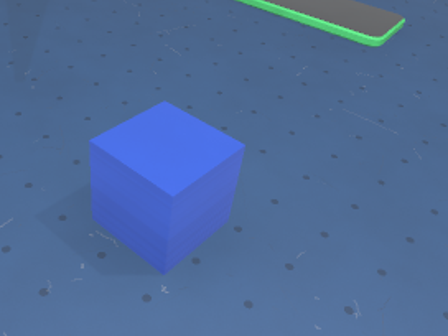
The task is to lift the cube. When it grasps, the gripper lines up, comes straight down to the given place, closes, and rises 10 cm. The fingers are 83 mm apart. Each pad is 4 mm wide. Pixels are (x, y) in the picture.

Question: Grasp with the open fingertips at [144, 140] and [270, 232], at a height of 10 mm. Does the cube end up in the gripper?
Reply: Yes
